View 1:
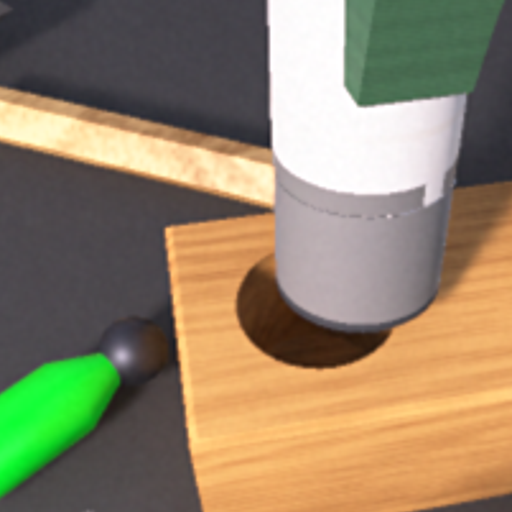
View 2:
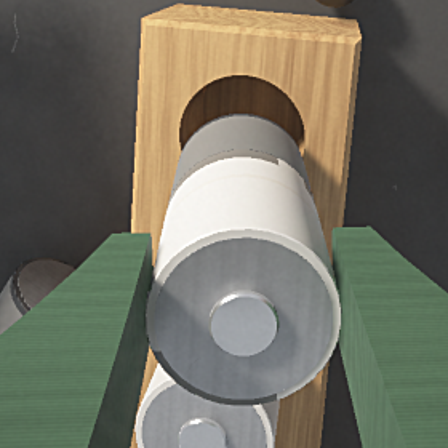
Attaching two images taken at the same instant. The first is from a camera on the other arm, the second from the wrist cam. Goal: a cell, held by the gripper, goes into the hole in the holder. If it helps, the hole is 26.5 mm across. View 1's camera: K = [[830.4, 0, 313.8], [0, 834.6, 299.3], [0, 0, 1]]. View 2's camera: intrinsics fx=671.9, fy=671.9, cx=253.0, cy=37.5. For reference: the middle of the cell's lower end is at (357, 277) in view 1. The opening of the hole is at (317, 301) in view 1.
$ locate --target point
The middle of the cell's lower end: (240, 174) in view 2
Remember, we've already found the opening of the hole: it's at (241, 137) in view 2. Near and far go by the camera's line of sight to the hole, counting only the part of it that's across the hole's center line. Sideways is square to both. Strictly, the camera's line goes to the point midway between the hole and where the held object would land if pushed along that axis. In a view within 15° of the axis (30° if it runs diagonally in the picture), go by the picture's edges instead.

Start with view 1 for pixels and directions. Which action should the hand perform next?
Swing the cell's rear end 9 degrees to the near side, pivoting on its tip. Shift the cell 6 mm left and 2 mm to the near side. Then guide it straight in.
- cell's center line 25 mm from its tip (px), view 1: (365, 139)
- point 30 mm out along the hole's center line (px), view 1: (319, 157)
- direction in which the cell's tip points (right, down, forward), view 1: [-0.01, 0.75, 0.66]
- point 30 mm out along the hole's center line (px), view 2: (216, 189)
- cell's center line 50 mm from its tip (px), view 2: (243, 320)
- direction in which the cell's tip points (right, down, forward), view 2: [-0.03, -0.18, 0.98]
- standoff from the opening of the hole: 3 mm
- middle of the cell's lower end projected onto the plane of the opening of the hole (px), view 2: (243, 168)
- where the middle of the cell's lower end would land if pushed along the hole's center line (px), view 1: (356, 291)
